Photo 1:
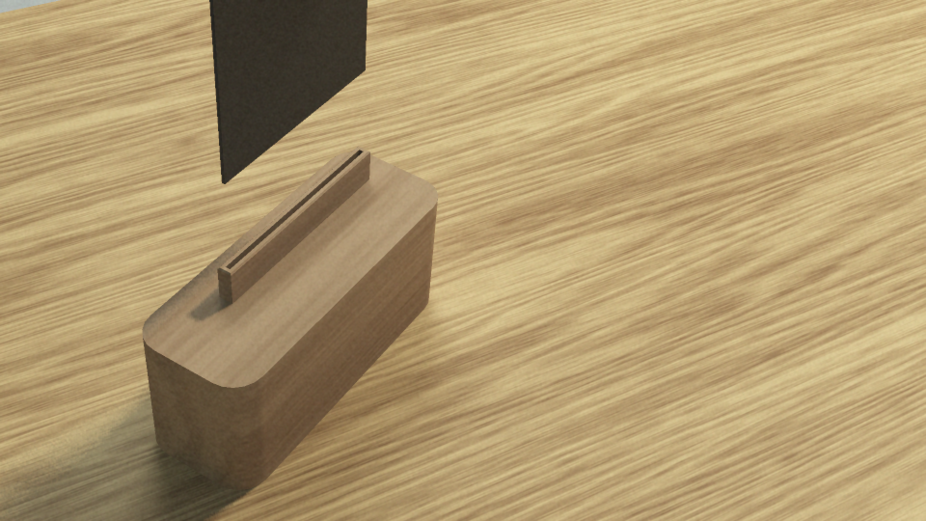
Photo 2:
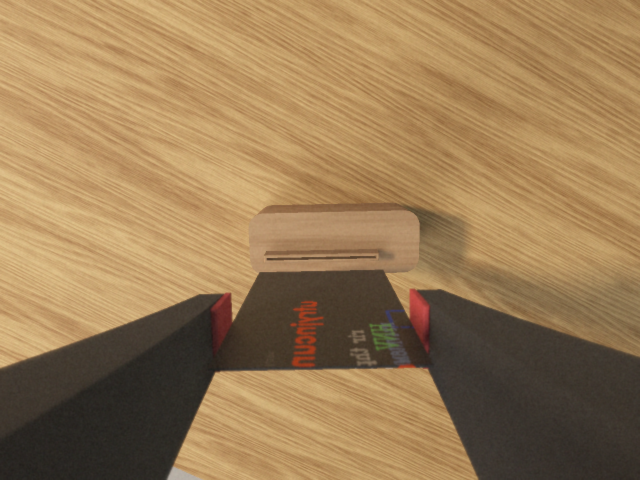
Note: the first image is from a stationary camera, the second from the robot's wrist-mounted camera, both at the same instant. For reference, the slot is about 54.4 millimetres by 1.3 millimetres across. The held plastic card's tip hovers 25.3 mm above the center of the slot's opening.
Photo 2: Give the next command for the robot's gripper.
It's lined up and straight, so slide it straight in.
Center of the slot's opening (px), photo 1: [298, 206]
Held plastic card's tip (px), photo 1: [297, 124]
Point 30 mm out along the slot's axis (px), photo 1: [297, 107]
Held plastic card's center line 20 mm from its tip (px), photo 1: [296, 52]
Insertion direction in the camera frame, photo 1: [-0.08, 0.72, 0.69]
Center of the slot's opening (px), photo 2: [321, 258]
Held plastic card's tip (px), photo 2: [321, 271]
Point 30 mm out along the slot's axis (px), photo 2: [321, 274]
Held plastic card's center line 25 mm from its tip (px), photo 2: [321, 289]
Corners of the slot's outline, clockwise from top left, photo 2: [268, 257], [374, 255], [374, 258], [268, 260]
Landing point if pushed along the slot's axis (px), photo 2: [321, 258]
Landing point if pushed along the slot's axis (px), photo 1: [298, 205]

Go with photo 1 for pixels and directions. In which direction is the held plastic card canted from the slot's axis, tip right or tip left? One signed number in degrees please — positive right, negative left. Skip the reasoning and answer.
0
